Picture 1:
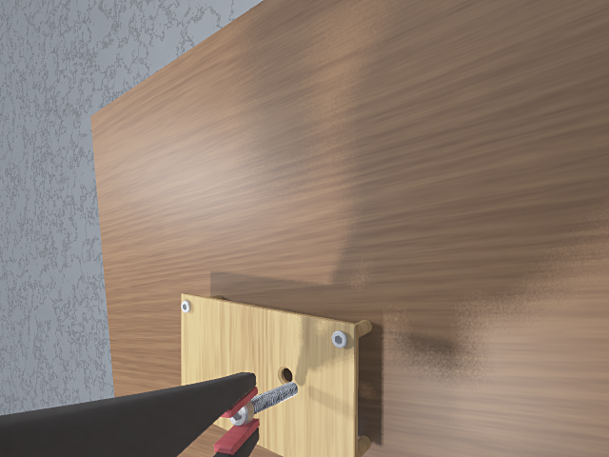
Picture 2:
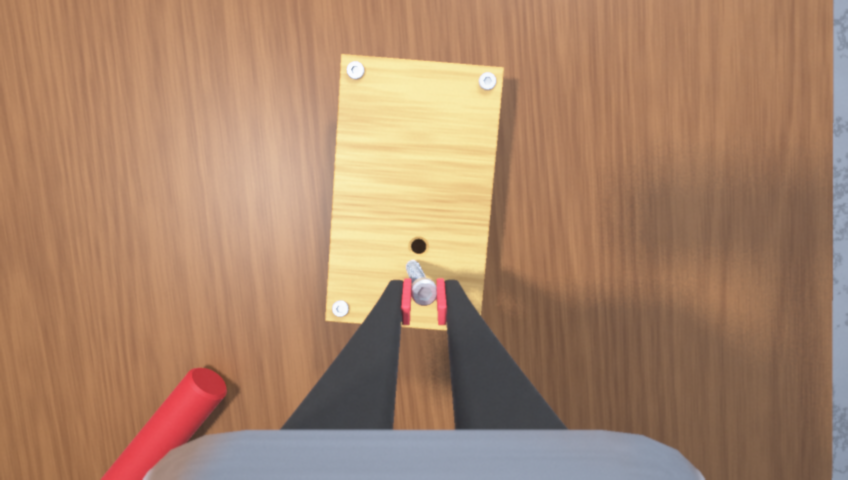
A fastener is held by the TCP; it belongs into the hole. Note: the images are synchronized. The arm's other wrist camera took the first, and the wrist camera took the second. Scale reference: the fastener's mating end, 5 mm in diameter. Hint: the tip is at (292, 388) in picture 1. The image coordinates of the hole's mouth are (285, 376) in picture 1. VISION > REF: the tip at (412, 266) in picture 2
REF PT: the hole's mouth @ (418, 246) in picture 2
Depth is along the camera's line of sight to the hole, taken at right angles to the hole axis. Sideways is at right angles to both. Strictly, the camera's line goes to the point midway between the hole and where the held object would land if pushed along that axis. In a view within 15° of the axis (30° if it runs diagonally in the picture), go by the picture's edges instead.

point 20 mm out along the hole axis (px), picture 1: (249, 395)
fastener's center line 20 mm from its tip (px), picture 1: (259, 403)
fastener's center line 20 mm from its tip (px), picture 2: (419, 282)
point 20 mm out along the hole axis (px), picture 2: (417, 253)
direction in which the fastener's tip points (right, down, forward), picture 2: [-0.14, -0.19, 0.97]
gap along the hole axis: 4.1 mm
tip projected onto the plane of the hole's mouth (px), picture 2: (412, 265)
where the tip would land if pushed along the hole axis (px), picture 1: (299, 384)
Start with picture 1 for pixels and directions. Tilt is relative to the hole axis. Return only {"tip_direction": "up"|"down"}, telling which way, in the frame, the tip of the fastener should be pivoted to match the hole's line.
{"tip_direction": "up"}
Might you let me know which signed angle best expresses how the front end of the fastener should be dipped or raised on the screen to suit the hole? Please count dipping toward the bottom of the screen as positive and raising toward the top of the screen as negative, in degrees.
-4°
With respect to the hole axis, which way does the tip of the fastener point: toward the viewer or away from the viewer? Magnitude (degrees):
9° away
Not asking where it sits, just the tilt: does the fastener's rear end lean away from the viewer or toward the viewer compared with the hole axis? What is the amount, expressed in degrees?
9° toward
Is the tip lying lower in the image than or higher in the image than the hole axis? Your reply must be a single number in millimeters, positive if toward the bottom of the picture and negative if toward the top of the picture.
5.2
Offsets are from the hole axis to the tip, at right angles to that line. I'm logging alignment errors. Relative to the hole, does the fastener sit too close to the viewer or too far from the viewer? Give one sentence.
It sits too close to the viewer.
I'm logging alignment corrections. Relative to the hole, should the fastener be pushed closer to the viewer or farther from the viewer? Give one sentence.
It should be pushed farther from the viewer.
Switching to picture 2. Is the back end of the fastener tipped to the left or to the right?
right
